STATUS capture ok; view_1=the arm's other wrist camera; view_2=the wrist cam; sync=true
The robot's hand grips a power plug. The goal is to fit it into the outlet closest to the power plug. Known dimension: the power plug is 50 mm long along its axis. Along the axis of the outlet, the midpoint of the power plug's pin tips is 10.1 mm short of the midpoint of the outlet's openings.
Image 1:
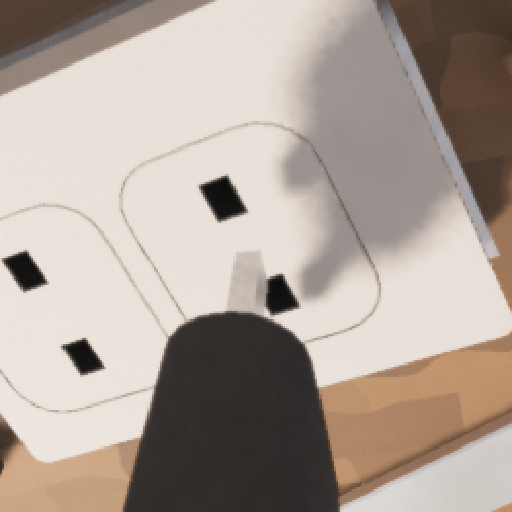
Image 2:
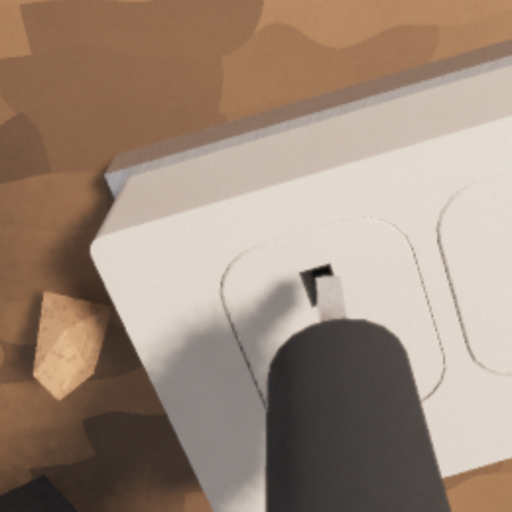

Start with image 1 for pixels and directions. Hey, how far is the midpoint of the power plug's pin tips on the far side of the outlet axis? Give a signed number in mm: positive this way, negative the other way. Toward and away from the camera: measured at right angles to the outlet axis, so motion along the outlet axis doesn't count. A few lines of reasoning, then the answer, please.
Image 1: leading end at (264, 317), outlet at (250, 248)
Image 2: leading end at (329, 346), outlet at (337, 331)
Let g be the gap along the axis, d the offset away from image 1's camera, and s the offset to the right in image 1
s ≈ 3.2 mm
In image 1 it looks 10.4 mm out along the axis: 0.63 g + 0.78 d - 0.02 s = 10.4
In image 2 it looks 2.1 mm out along the axis: 0.66 g - 0.72 d - 0.22 s = 2.1
Solving: g = 10.0 mm, d = 5.3 mm
Answer: 5.3
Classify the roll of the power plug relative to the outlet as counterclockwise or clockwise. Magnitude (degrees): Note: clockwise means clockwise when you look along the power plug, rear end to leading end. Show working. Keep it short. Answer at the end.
Across its leading end, its midline runs from (252, 318) to (276, 317)
Matched to the outlet, that would run from (253, 320) to (275, 314)
So it's rolled about 15° clockwise
Answer: 15° clockwise
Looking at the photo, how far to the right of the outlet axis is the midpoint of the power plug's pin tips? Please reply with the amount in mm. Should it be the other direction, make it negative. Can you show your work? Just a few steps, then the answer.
Leading end at (264, 317), outlet at (250, 248)
Gap along the axis ≈ 10.1 mm
Pushed straight in, it lands at (266, 275)
Its miss has a component of 18.1 px right
Scale that way ≈ 5.65 px/mm
Offset = 18.1 / 5.65 = 3.2 mm
Answer: 3.2
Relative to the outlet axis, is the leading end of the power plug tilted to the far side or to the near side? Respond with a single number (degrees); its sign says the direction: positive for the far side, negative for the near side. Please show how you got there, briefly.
Leading end at (264, 317)
20 mm back along its center line: (253, 433)
If it were straight, that would be at (257, 429)
The difference has a component of 4.2 px to the far side
At about 5.38 px/mm, that's 4.2 / 5.38 = 0.8 mm
Its rear end leans asin(0.8 / 20) = 2° that way, so its leading end points to the near side
Answer: -2
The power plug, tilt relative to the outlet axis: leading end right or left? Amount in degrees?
1° right
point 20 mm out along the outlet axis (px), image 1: (241, 337)
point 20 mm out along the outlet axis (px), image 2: (344, 422)
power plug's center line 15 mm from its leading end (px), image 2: (337, 418)
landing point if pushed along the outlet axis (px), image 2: (326, 306)
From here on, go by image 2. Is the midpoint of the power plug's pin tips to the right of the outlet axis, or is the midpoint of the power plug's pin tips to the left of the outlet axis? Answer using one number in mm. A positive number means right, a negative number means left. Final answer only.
-1.6
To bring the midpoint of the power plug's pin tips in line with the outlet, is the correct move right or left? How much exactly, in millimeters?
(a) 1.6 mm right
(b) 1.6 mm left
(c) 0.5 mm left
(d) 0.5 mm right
a
